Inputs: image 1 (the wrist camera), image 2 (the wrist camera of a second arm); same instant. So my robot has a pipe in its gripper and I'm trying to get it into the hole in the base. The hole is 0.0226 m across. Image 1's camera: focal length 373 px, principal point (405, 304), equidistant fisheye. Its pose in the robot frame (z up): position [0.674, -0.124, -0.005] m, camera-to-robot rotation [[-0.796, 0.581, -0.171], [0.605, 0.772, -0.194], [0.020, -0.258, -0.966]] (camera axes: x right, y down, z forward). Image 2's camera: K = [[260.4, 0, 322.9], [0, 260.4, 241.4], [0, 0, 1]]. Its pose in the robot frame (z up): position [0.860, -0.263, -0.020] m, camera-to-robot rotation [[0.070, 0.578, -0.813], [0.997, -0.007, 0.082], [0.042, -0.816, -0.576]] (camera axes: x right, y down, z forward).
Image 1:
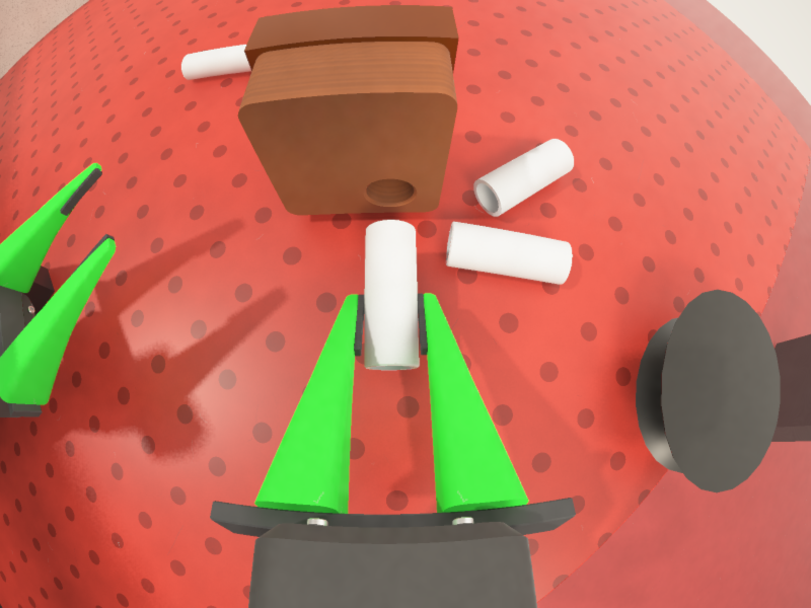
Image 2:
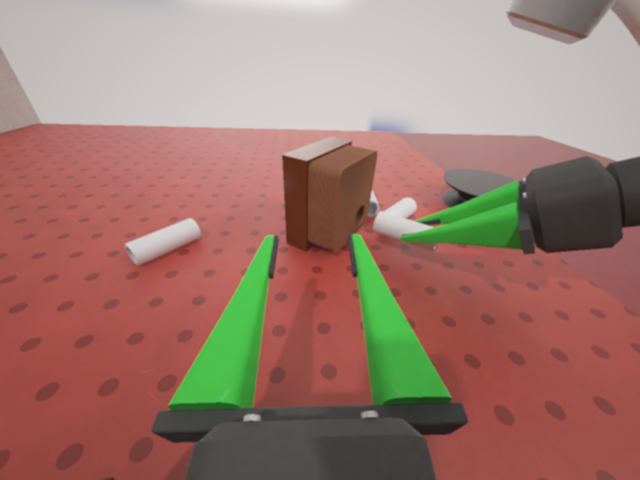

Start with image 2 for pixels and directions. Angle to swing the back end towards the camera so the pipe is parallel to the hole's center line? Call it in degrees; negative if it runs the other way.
0
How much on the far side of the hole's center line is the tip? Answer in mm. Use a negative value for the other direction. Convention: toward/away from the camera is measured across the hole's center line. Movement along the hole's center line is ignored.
0.1
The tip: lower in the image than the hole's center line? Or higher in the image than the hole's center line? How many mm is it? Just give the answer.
0.1 mm higher
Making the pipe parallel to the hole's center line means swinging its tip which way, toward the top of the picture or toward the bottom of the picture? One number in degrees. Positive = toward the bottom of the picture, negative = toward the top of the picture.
0
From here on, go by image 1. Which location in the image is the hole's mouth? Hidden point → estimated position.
(390, 193)
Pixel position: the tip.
(390, 231)
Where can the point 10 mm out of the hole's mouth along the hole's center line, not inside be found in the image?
(390, 212)
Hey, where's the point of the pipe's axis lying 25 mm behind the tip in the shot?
(390, 284)
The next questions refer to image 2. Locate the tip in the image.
(377, 221)
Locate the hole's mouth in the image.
(360, 216)
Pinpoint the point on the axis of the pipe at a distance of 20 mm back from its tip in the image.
(396, 227)
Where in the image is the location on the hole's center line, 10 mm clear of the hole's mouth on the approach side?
(368, 218)
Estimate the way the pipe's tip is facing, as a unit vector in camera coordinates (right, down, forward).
[-0.85, -0.33, 0.42]
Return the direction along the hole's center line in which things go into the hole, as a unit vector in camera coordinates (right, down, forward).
[-0.85, -0.34, 0.41]
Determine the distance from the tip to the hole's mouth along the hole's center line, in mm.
20.1
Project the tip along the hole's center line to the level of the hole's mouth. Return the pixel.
(360, 216)
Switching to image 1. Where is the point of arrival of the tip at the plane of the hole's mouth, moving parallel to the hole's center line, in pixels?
(390, 193)
